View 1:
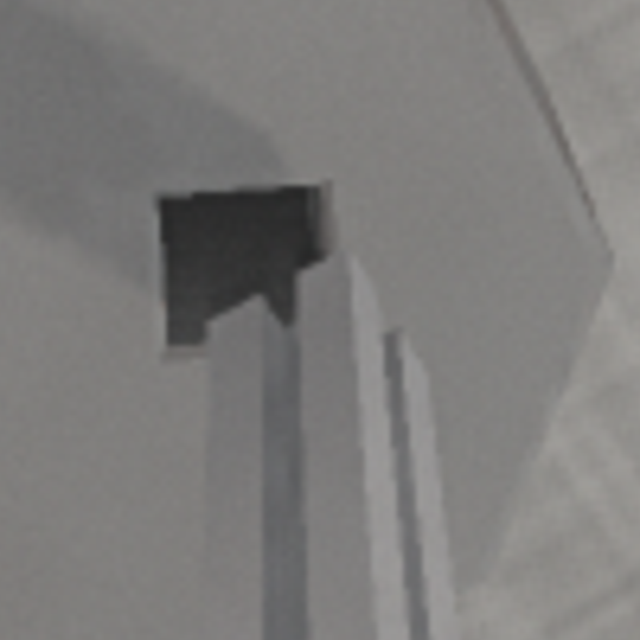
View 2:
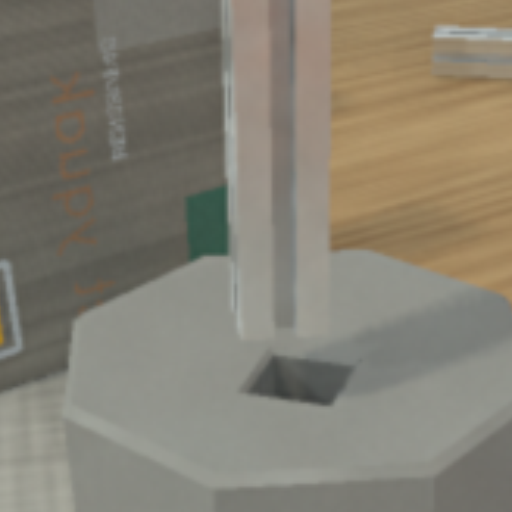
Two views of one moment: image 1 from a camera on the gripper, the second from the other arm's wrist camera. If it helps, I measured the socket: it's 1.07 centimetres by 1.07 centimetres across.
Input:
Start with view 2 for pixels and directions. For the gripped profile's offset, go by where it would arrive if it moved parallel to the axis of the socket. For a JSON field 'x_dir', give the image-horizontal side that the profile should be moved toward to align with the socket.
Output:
right
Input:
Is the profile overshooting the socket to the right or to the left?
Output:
left
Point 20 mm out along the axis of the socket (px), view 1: (261, 414)
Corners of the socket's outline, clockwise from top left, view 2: (273, 349), (354, 361), (329, 403), (244, 390)
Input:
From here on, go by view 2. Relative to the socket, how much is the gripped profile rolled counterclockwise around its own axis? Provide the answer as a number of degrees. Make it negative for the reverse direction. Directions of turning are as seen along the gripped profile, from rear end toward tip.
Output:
27
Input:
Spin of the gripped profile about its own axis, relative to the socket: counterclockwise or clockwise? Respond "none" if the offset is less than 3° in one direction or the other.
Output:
Counterclockwise
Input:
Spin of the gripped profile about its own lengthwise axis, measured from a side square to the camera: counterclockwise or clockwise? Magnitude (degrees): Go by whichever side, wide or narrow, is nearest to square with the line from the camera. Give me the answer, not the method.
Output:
Counterclockwise, 8°
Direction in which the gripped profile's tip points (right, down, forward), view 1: [-0.02, -0.25, 0.97]
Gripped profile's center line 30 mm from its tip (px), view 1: (330, 605)
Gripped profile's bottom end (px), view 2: (279, 320)
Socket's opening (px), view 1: (244, 270)
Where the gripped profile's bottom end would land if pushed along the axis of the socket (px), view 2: (281, 390)
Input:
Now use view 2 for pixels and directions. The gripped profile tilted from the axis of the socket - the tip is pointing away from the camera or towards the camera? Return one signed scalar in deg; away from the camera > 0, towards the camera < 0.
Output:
-3
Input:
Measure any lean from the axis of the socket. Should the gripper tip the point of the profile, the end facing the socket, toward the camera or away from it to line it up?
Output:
Away from it
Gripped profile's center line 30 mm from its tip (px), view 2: (275, 57)
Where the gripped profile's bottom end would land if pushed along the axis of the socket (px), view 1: (308, 282)
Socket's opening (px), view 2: (300, 375)
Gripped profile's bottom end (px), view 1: (318, 347)
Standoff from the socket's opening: 9.5 mm
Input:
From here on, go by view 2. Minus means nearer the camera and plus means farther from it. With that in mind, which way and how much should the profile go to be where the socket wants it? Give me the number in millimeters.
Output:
+3.5 mm
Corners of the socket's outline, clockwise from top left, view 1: (157, 200), (321, 188), (329, 338), (167, 351)
